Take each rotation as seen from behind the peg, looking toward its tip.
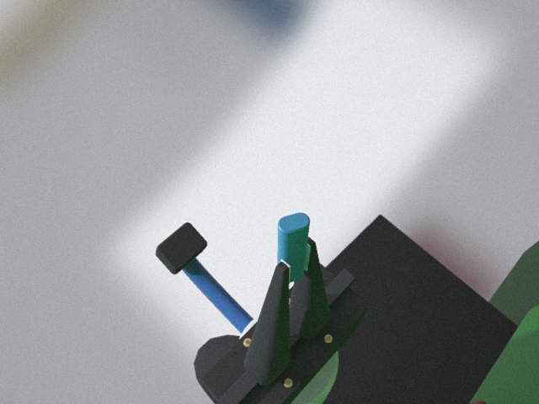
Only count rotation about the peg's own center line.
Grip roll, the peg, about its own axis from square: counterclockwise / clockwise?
Counterclockwise
